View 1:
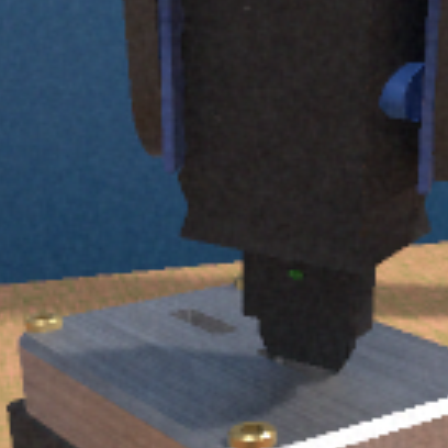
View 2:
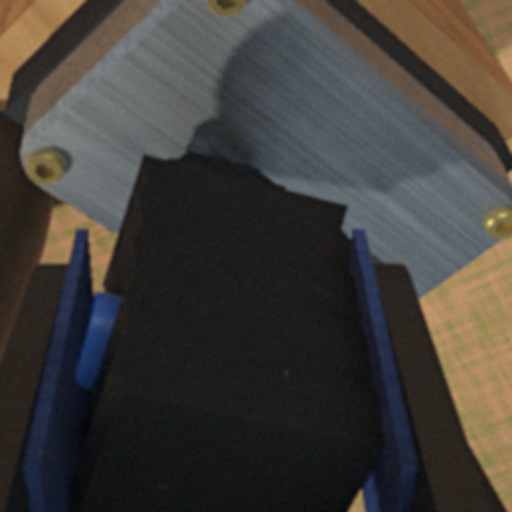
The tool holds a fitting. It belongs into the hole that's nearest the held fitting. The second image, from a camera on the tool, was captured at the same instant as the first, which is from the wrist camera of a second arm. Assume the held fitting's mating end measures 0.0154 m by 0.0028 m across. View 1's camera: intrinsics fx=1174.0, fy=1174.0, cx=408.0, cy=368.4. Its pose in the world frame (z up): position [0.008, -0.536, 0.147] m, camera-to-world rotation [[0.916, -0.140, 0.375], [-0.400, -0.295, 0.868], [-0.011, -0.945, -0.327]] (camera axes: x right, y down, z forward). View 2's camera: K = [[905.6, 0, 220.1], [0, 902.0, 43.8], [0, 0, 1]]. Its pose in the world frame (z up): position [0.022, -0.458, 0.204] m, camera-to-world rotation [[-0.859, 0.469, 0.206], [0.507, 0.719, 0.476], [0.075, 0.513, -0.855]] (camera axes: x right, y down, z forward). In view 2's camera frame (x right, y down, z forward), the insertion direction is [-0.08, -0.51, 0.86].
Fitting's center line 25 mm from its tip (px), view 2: (222, 270)
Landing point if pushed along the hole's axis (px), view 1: (306, 365)
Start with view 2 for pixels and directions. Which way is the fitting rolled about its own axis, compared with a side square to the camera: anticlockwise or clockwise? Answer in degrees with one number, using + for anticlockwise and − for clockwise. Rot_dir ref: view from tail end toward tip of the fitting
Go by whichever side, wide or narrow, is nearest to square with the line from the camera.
-17
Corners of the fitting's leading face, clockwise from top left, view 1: (268, 354), (275, 350), (344, 366), (337, 371)
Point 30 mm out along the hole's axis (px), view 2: (252, 310)
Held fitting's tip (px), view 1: (306, 360)
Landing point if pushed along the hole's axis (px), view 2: (221, 161)
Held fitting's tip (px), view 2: (221, 164)
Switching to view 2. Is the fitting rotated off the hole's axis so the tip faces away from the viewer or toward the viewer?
Away
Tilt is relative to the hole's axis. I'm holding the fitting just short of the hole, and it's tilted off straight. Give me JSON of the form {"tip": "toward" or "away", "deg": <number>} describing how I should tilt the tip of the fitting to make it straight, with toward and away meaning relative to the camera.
{"tip": "toward", "deg": 5}
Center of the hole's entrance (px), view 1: (296, 362)
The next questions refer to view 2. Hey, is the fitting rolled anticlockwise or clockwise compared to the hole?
Anticlockwise
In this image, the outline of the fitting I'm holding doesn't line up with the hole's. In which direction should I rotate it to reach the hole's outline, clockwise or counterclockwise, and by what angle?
Clockwise, 27°.
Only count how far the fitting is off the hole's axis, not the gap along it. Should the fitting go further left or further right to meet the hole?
right
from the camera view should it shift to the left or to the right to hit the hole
to the right
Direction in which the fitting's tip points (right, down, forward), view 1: [-0.05, 0.91, 0.40]
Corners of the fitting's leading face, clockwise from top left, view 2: (187, 150), (259, 168), (255, 179), (183, 161)
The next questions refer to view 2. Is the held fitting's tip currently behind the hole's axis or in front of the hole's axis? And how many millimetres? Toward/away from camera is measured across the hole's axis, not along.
In front, 1.6 mm
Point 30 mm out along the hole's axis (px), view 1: (287, 165)
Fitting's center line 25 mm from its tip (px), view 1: (309, 200)
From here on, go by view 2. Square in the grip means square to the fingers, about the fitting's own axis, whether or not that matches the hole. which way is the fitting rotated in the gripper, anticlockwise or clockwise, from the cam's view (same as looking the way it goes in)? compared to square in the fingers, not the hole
clockwise
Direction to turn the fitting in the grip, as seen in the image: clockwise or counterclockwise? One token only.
counterclockwise
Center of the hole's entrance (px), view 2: (232, 168)
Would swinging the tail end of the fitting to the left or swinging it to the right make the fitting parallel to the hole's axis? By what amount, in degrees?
Right, 4°
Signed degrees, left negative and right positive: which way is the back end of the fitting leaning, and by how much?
-4°
